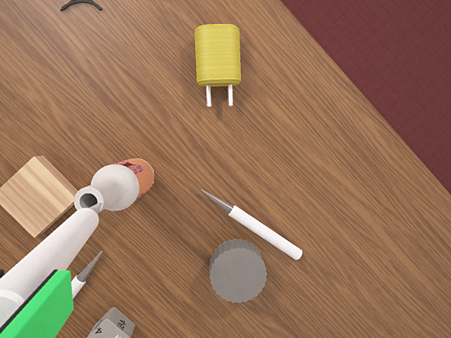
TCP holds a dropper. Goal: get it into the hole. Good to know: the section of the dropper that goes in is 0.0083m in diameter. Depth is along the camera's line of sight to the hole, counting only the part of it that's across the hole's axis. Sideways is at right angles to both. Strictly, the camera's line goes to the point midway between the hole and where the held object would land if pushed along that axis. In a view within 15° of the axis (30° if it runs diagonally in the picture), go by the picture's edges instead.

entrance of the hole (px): (88, 201)
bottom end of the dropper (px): (100, 203)
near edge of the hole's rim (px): (96, 197)
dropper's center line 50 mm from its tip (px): (76, 230)
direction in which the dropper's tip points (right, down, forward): [-0.18, -0.11, 0.98]
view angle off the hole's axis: 22.8°
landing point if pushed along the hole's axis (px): (107, 199)

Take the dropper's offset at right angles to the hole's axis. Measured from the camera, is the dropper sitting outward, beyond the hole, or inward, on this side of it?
Inward

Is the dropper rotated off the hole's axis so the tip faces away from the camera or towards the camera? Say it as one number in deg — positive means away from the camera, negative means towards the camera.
6.9

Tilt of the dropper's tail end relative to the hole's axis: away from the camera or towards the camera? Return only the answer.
towards
